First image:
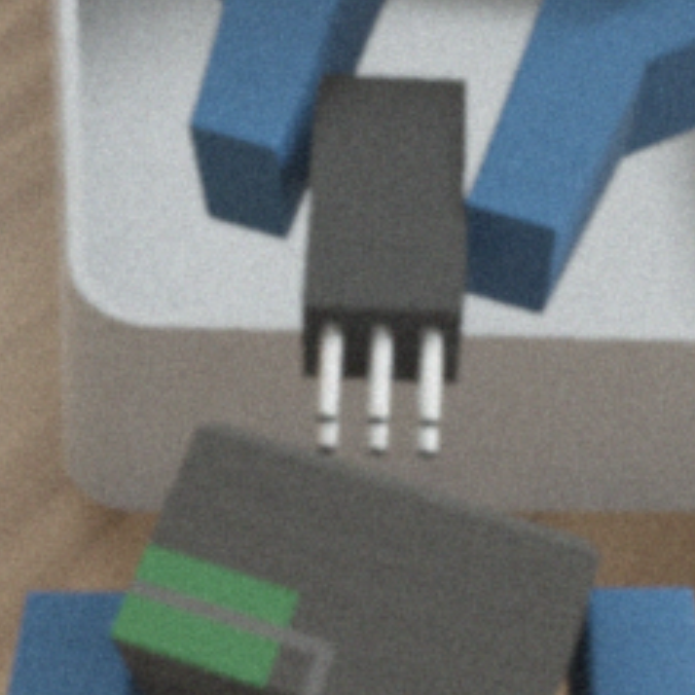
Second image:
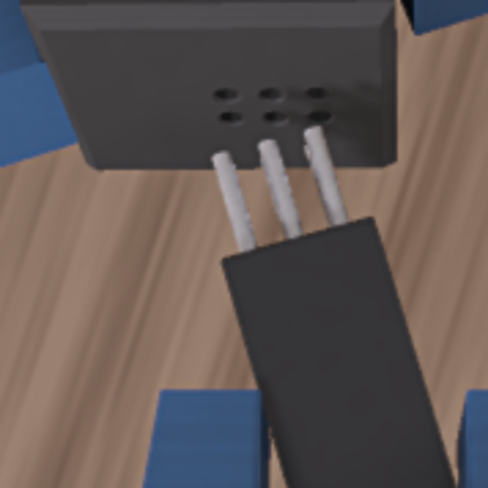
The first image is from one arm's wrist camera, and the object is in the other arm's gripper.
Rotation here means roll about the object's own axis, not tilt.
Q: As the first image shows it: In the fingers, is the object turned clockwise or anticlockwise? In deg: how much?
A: Anticlockwise, 2 degrees
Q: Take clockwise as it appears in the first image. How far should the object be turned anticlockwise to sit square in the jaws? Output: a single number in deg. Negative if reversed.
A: -2
